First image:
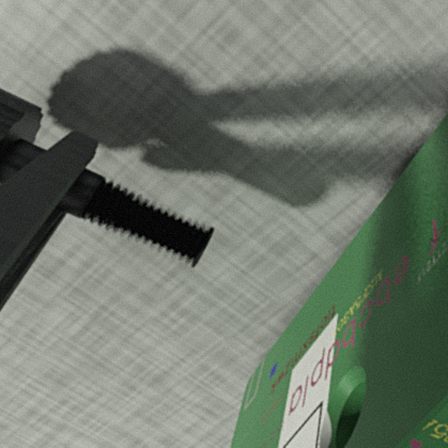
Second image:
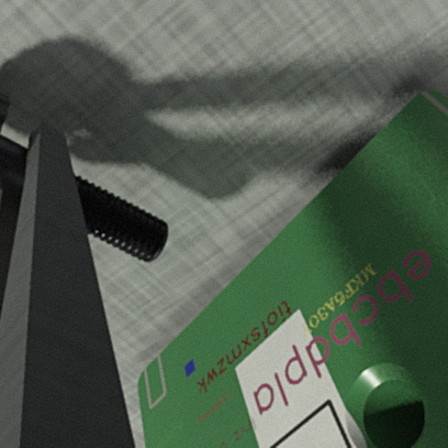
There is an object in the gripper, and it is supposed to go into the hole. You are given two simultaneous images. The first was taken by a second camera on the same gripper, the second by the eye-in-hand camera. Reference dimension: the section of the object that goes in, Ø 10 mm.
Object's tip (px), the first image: x=204, y=247
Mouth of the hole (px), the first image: x=342, y=412
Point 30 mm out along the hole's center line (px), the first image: x=174, y=343
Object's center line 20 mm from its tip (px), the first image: x=115, y=208
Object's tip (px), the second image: x=155, y=242
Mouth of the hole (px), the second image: x=384, y=411
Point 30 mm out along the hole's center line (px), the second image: x=243, y=340
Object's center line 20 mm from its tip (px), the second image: x=76, y=201
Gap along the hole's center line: 30.3 mm
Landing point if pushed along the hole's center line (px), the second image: x=263, y=299
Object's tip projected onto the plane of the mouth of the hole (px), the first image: x=326, y=303
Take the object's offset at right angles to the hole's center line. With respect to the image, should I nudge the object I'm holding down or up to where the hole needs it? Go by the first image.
down
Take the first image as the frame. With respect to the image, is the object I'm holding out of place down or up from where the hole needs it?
up
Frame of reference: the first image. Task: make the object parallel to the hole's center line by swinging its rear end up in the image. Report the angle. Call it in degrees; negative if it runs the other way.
0.3
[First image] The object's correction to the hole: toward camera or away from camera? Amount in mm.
Toward camera, 35.9 mm.
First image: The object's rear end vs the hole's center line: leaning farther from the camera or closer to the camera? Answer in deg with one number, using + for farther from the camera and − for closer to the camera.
0.4
